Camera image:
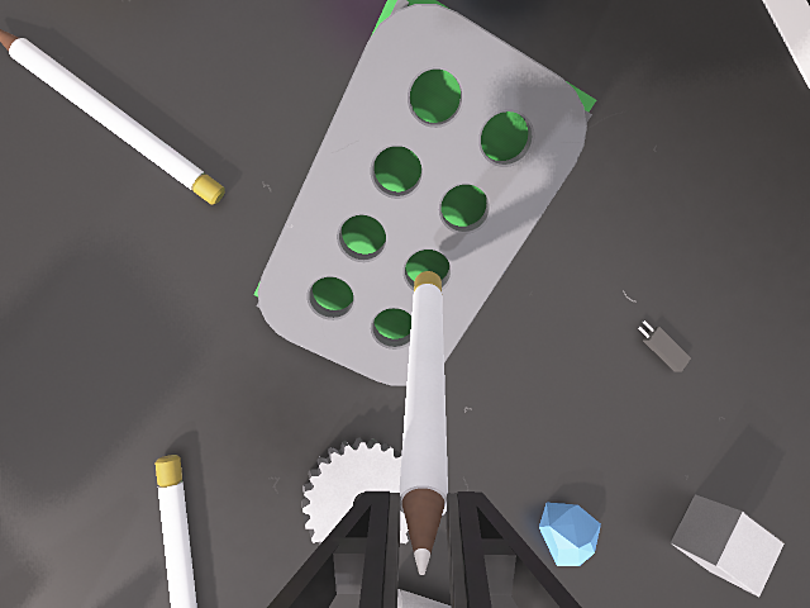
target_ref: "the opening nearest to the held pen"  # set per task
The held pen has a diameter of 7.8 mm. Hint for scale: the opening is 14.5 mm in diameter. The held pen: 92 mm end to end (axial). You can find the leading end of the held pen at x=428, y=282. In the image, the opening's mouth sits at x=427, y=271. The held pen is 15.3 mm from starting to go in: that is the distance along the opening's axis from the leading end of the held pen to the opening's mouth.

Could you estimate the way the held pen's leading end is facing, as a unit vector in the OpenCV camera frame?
[0.04, -0.47, 0.88]
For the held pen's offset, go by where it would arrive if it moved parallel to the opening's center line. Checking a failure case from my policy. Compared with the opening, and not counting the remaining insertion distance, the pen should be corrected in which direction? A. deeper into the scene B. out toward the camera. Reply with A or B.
A
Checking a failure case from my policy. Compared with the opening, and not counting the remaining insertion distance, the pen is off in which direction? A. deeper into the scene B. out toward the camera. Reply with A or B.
B
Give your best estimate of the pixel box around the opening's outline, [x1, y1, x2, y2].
[405, 250, 450, 292]
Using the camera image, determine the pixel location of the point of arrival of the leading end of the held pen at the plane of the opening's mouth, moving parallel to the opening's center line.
x=427, y=263
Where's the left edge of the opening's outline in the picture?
x=404, y=272
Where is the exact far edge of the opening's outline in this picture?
x=428, y=292
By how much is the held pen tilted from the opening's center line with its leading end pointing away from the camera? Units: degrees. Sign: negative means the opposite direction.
-2.8
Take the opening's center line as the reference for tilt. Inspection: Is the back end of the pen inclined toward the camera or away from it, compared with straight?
The back end is inclined 2.8° away from the camera.
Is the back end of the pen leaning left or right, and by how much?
Left, 1.6°
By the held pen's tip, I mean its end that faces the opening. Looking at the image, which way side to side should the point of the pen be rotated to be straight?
Left
